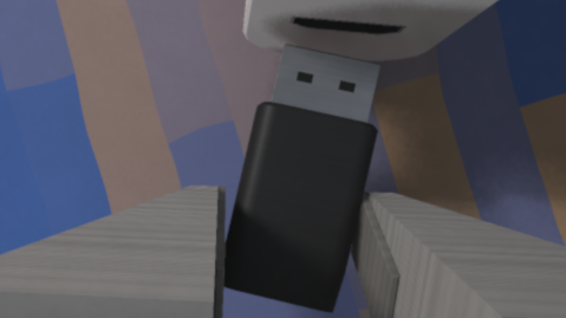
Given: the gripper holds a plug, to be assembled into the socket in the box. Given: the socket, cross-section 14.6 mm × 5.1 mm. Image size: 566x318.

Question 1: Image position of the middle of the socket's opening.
(345, 26)
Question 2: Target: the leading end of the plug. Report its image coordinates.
(330, 56)
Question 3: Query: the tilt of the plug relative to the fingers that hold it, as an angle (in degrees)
65.0
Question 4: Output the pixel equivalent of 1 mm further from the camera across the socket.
1.8
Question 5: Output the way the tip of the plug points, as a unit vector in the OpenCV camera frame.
[0.22, -0.97, 0.00]
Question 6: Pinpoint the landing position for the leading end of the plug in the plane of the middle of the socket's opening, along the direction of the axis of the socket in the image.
(332, 33)
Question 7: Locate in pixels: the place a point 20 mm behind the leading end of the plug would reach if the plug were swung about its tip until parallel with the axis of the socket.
(316, 191)
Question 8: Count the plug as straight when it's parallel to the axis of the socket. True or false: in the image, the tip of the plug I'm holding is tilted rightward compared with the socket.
True
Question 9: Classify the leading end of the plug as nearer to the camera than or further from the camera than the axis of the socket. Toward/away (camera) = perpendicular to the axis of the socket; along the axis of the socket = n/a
Further
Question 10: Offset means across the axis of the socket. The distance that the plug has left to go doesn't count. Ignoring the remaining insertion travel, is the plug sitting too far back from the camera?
Yes.
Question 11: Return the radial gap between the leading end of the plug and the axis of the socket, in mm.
5
